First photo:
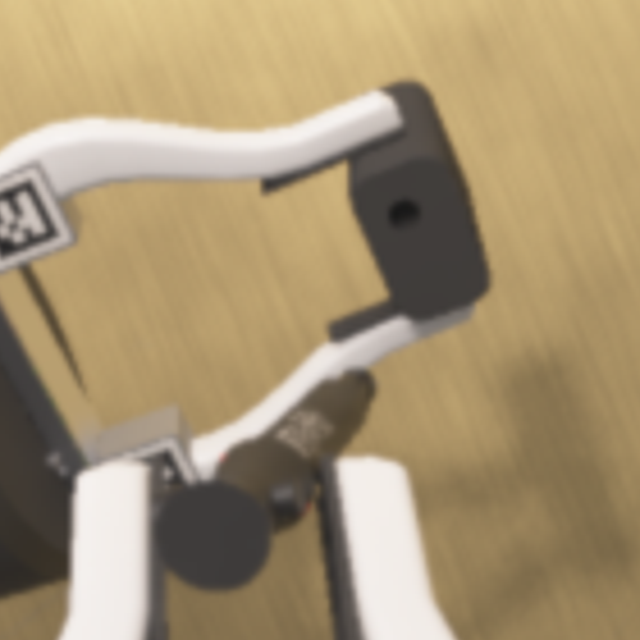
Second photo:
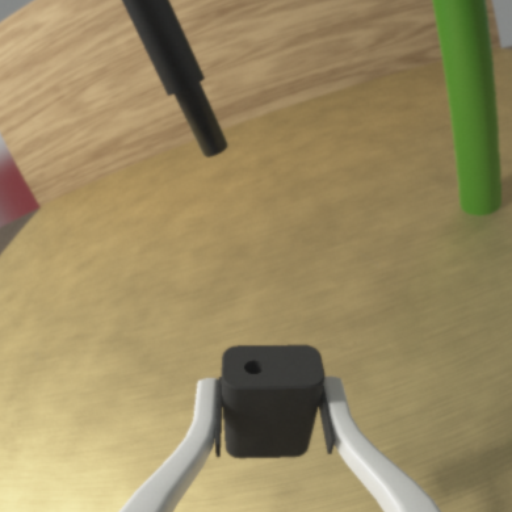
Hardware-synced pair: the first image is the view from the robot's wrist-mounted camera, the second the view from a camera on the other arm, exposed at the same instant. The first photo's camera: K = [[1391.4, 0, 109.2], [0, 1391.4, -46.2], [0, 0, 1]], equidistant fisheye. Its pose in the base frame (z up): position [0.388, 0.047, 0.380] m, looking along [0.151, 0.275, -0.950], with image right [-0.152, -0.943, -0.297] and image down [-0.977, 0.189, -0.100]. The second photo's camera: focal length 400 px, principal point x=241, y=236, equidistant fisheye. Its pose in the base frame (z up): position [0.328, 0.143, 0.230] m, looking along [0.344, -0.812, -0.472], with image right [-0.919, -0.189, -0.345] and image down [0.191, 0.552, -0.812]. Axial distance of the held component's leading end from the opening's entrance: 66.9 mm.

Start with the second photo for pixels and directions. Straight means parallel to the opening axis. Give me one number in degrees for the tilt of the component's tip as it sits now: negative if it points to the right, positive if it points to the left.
-22°
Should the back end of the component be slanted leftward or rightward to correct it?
It should be slanted rightward.
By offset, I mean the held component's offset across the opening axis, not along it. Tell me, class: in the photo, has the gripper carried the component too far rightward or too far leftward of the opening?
It has carried it too far leftward.
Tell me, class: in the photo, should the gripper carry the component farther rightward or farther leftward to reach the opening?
It should carry it farther rightward.
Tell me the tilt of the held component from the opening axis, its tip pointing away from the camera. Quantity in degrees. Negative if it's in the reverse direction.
3
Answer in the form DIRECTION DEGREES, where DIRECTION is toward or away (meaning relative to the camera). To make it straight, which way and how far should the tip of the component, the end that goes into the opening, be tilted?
toward 3
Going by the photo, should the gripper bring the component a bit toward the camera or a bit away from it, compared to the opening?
A bit away from the camera, 6.6 mm.
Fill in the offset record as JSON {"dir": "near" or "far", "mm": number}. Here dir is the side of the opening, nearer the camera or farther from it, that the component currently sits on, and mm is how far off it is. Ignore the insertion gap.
{"dir": "near", "mm": 6.6}
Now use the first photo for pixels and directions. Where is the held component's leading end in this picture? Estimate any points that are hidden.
x=357, y=386
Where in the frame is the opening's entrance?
x=404, y=215
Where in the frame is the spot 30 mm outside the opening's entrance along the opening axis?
x=414, y=293
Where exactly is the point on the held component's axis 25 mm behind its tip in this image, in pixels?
x=318, y=428
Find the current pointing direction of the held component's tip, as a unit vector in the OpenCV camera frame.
[0.33, 0.12, 0.93]
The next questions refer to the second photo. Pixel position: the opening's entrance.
x=253, y=367
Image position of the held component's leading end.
x=216, y=151
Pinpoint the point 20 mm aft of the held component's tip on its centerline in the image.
x=172, y=56
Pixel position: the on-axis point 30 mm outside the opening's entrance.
x=256, y=286
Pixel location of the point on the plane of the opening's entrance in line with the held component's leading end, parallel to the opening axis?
x=224, y=384
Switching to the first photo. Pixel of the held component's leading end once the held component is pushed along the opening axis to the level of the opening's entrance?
x=349, y=186
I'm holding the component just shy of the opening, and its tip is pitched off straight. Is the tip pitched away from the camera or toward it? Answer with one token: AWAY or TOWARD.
AWAY
